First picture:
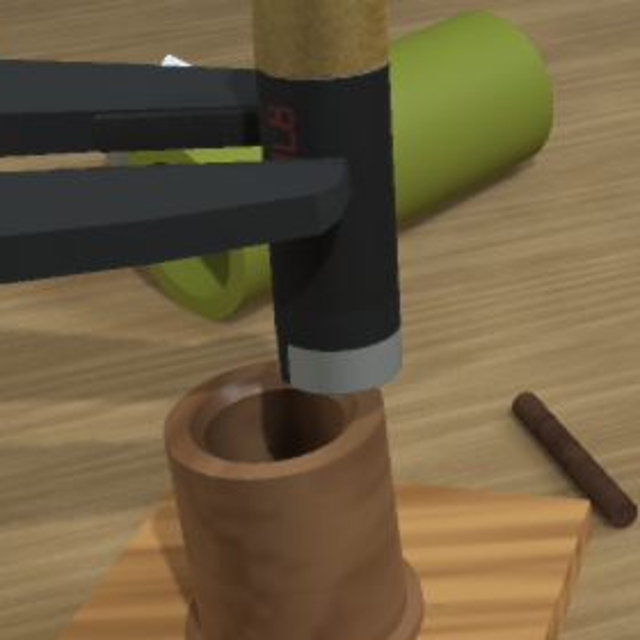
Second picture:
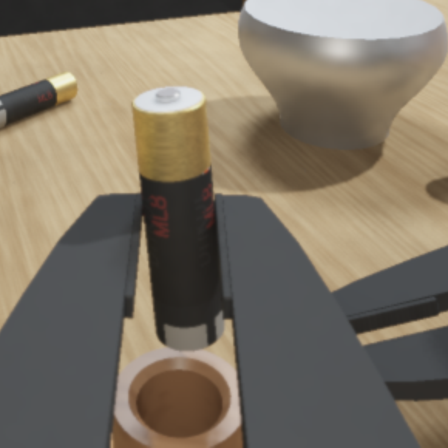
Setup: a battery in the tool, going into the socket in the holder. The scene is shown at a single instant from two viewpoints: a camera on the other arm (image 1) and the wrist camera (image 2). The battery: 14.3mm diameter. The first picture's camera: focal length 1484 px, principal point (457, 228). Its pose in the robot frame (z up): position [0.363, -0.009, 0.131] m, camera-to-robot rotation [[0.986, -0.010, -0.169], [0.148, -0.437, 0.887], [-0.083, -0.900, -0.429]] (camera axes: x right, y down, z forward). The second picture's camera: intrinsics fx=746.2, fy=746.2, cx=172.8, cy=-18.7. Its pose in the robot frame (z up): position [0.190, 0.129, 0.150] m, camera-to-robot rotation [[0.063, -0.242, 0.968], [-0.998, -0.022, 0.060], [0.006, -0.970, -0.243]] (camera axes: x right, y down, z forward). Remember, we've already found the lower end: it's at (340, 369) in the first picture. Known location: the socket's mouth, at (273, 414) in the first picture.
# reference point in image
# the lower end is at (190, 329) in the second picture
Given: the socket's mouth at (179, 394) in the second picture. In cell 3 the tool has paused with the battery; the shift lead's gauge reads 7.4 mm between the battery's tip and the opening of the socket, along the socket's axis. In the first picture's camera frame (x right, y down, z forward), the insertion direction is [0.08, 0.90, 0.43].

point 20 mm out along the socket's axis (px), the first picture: (249, 265)
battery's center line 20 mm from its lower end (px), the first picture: (330, 205)
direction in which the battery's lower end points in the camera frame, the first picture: [0.03, 0.94, 0.35]
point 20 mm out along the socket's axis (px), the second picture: (180, 306)
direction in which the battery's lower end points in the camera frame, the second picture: [0.09, 0.98, 0.20]
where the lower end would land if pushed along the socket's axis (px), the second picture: (189, 359)
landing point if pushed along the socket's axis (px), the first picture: (348, 423)
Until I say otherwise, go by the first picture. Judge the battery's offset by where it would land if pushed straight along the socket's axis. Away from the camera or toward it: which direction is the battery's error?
Toward the camera.
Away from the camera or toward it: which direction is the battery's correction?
Away from the camera.
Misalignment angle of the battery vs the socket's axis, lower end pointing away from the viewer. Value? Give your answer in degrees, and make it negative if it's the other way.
-5
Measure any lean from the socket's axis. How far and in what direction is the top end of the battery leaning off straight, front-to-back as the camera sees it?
5° away from the camera
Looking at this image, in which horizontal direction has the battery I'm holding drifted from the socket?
To the right.
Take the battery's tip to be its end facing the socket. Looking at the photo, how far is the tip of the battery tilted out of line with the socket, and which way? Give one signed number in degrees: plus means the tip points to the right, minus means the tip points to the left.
-4°
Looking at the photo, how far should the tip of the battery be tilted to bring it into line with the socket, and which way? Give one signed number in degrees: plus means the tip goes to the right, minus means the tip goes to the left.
4°
